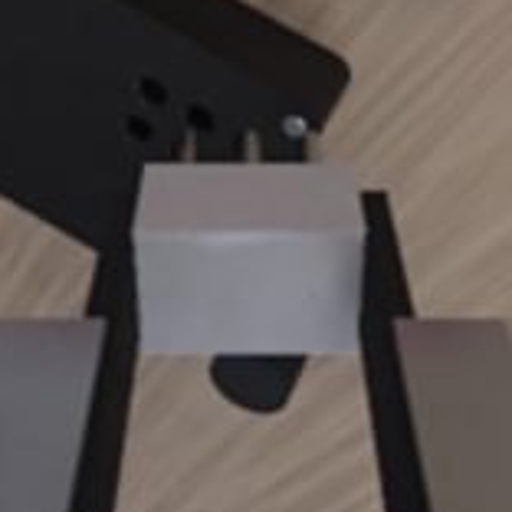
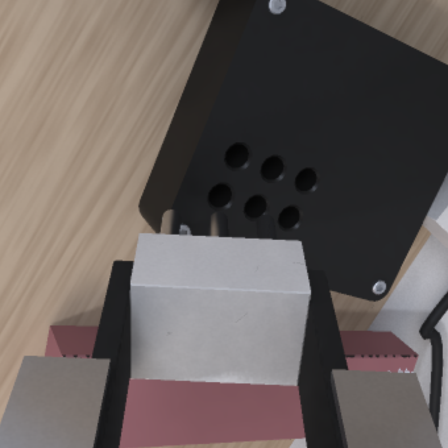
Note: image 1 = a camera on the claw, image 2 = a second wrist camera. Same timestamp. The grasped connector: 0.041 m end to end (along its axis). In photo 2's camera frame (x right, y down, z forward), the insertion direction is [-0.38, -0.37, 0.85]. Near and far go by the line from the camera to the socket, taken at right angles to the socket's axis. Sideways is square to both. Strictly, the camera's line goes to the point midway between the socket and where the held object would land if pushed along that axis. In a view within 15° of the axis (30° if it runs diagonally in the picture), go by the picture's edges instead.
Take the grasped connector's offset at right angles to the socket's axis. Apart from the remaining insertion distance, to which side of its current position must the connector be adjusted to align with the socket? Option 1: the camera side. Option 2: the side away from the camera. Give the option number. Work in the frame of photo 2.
2
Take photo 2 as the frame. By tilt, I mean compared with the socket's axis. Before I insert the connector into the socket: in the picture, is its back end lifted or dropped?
Dropped
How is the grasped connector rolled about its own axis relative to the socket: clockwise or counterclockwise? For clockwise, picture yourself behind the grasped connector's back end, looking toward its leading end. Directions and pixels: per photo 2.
counterclockwise
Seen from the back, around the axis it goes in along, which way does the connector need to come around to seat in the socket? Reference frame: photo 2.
Clockwise
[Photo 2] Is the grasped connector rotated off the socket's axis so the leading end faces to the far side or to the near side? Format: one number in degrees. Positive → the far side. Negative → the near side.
12
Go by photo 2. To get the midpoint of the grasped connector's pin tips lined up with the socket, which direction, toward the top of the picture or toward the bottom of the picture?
up
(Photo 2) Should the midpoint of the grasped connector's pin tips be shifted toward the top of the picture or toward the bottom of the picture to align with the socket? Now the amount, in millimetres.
up, 19.0 mm
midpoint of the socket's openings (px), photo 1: (190, 138)
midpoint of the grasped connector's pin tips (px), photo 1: (249, 167)
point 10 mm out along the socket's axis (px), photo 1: (170, 164)
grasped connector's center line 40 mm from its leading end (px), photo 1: (249, 291)
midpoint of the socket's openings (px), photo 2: (265, 188)
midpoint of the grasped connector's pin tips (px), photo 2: (217, 240)
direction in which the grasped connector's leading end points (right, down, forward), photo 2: [0.00, -0.49, 0.87]
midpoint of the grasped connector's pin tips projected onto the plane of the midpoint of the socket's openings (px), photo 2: (197, 220)
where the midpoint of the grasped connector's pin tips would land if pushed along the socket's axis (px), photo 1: (274, 129)
